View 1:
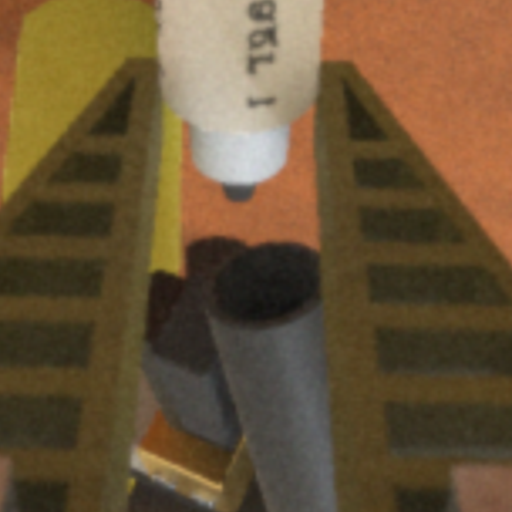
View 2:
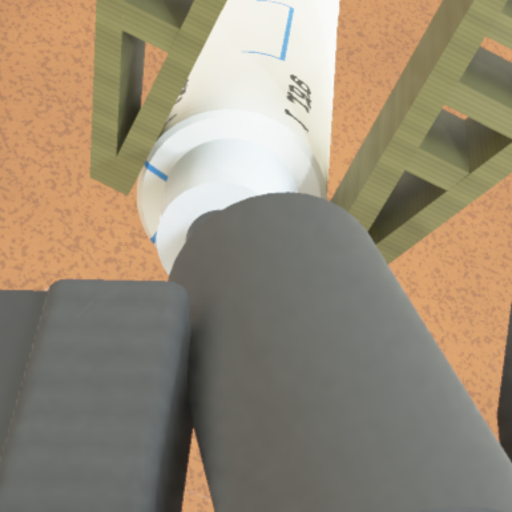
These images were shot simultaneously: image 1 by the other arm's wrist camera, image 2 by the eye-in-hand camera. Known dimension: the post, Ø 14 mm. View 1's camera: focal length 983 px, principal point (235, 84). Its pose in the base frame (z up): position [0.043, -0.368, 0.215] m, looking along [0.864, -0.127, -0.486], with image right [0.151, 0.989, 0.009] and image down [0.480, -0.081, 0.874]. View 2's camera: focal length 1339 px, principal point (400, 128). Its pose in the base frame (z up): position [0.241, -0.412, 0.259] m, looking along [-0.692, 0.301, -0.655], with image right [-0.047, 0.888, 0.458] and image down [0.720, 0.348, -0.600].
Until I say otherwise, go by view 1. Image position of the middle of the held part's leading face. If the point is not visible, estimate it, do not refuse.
(266, 281)

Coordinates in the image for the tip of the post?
(238, 192)

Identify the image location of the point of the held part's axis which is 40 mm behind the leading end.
(317, 474)

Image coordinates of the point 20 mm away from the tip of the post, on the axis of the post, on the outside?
(238, 293)

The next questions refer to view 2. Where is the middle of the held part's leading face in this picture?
(275, 292)

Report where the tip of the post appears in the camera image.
(214, 274)

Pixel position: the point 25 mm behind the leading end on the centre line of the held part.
(346, 458)

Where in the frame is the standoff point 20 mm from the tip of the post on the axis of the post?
(188, 386)

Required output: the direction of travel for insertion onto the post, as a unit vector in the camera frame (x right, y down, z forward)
[-0.03, -0.33, 0.94]

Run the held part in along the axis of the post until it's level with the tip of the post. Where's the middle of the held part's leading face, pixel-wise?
(282, 238)

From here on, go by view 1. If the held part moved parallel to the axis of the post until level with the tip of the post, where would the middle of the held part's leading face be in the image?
(268, 223)

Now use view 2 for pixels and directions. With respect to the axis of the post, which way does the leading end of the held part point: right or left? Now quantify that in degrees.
Left, 13.9°

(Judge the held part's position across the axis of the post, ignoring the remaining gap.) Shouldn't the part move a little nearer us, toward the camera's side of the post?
No

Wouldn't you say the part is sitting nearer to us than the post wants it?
Yes

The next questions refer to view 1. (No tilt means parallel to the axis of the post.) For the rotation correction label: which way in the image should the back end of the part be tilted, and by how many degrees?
Left, 12.7°

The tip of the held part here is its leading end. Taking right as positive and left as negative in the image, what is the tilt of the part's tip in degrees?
-12.7°
